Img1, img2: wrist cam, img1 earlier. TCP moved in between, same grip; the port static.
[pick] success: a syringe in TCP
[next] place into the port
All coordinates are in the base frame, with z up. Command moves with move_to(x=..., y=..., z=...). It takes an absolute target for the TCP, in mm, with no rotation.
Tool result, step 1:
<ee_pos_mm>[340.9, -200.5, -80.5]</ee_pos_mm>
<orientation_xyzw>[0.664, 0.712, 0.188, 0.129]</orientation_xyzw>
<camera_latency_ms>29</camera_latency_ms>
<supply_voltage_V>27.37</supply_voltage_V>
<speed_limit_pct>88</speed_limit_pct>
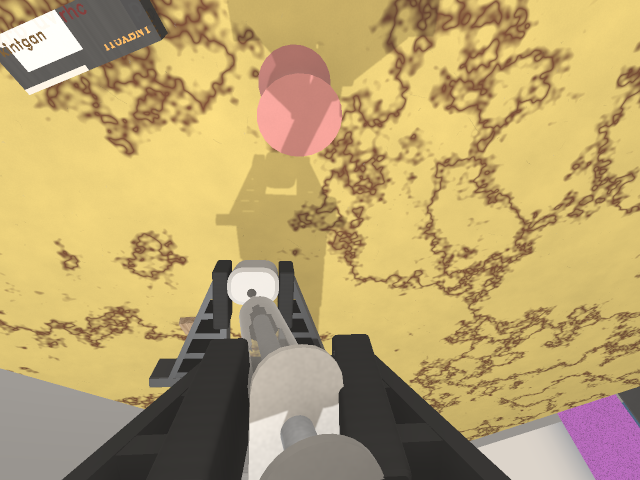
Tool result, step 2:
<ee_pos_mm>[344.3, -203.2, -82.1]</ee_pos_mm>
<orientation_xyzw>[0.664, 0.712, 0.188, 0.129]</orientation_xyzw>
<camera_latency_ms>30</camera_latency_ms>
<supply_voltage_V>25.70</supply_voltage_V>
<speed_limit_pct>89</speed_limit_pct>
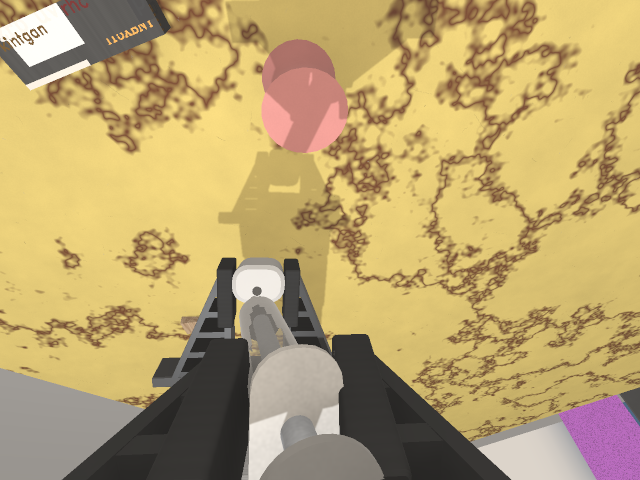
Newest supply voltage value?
25.70 V
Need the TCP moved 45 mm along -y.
move_to(x=344.3, y=-248.2, z=-82.1)
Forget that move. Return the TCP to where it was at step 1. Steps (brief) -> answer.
Now at [344.3, -203.2, -82.1]
Move by [-3.4, 2.7, 1.6]
x: 344.3 - 3.4 = 340.9
y: -203.2 + 2.7 = -200.5
z: -82.1 + 1.6 = -80.5
=> move_to(x=340.9, y=-200.5, z=-80.5)
